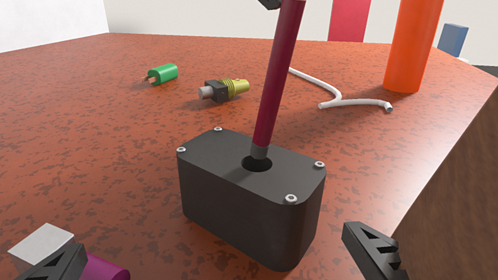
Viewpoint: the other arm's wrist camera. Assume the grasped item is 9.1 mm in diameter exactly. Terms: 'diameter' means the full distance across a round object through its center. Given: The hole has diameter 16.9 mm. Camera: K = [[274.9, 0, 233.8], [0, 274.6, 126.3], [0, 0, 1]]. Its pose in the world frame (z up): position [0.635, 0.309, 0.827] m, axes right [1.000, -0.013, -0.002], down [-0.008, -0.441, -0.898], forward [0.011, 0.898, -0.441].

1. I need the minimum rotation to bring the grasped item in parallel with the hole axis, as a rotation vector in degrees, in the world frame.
[-6, -8, 0]
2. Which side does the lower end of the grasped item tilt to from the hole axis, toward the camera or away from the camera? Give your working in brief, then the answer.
Lower end at (257,155)
50 mm back along its center line: (279,64)
If it were straight, that would be at (261,59)
The difference has a component of 2.4 px toward the camera
At about 0.52 px/mm, that's 2.4 / 0.52 = 4.6 mm
Its upper end leans asin(4.6 / 50) = 5° that way, so its lower end points away from the camera
=> Away
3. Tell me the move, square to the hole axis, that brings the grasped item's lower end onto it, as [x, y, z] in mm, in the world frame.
[-0.4, 0.4, 0.0]
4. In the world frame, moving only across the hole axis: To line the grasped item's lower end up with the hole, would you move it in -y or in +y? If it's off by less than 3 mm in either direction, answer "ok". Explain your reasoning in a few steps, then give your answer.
Move right ≈ -0.5 mm, along [0.99, -0.11, 0.00]
Move away from the camera ≈ 0.3 mm, along [0.11, 0.99, 0.00]
y: -0.5 × -0.11 + 0.3 × 0.99 = 0.4 mm
=> ok
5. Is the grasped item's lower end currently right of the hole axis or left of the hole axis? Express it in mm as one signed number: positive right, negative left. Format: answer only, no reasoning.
0.5
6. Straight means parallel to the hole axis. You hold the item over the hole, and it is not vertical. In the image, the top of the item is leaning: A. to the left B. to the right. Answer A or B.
B
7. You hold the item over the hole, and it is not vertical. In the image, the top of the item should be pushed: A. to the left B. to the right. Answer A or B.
A
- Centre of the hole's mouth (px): (256,163)
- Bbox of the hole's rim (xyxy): [240, 154, 272, 172]
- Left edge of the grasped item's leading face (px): (251,154)
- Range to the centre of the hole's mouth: 14.8 cm
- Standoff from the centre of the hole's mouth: 5.1 mm
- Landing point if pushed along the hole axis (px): (257,163)
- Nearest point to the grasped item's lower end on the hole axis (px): (256,155)
